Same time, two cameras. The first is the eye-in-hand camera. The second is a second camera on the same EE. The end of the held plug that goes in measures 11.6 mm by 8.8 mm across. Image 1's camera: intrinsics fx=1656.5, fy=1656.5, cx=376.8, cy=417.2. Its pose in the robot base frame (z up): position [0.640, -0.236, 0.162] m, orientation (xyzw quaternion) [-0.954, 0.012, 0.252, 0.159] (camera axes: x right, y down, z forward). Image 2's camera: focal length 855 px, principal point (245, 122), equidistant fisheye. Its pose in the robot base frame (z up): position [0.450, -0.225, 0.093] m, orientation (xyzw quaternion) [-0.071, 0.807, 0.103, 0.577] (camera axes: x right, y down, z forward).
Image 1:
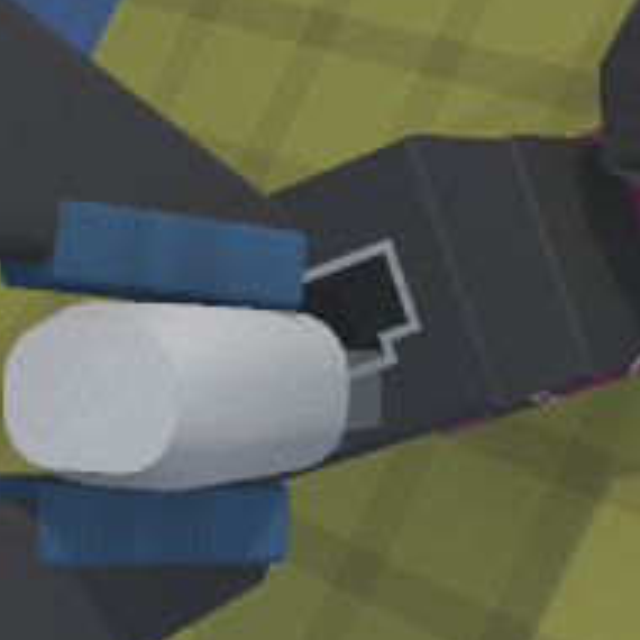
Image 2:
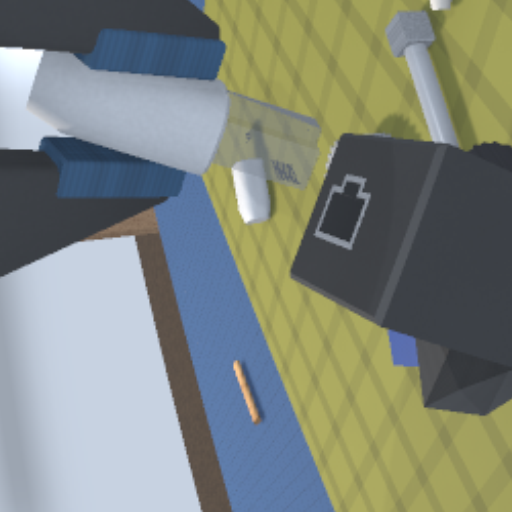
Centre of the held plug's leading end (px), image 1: (320, 385)
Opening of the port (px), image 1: (341, 308)
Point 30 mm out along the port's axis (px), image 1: (186, 336)
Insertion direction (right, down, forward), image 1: [0.38, -0.14, 0.91]
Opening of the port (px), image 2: (341, 215)
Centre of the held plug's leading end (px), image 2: (306, 156)
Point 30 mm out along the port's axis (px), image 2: (167, 148)
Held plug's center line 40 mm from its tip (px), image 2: (52, 77)
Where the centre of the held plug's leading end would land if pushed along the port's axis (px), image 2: (356, 177)
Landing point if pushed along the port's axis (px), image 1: (360, 374)
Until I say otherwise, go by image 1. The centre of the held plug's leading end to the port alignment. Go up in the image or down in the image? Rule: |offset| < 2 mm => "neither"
Up
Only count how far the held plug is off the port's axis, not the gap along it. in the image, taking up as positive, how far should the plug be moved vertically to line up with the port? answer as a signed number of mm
+6.5 mm
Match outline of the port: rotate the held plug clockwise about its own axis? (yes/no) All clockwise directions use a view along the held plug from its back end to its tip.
No
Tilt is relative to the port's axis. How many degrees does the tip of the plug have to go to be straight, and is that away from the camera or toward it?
5°, toward the camera
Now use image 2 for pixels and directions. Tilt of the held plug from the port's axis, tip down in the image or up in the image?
Up
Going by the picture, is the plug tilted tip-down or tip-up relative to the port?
tip-up
